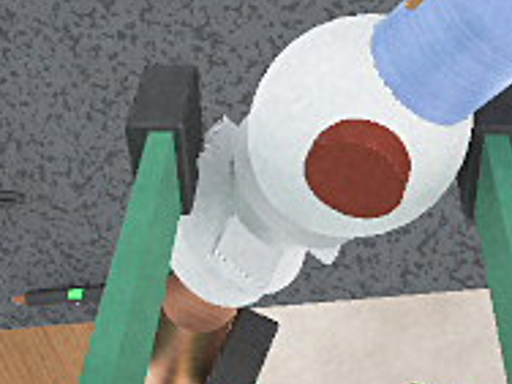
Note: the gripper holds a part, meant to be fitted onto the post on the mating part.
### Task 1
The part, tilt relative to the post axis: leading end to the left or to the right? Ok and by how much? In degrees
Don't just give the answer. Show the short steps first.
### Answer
Leading end at (221, 242)
50 mm back along its center line: (393, 94)
If it were straight, that would be at (288, 27)
The difference has a component of 119.1 px to the right
At about 6.97 px/mm, that's 119.1 / 6.97 = 17.1 mm
Its back end leans asin(17.1 / 50) = 20° that way, so its leading end points to the left
Answer: left, 20°

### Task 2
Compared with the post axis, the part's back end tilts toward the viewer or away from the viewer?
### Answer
toward

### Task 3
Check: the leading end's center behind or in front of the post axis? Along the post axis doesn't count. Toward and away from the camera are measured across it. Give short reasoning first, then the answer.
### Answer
Leading end at (221, 242), post at (198, 296)
Gap along the axis ≈ 14.8 mm
Pushed straight on, it lands at (205, 291)
Its miss has a component of 7.7 px away from the viewer
Scale that way ≈ 4.74 px/mm
Offset = 7.7 / 4.74 = 1.6 mm
Answer: behind
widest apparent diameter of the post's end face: 77 px
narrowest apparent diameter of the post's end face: 67 px
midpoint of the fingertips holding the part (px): (327, 109)
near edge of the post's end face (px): (188, 330)
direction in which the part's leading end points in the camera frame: [-0.55, 0.59, 0.58]
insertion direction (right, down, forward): [-0.25, 0.79, 0.56]
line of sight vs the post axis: 35°
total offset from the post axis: 1.8 mm
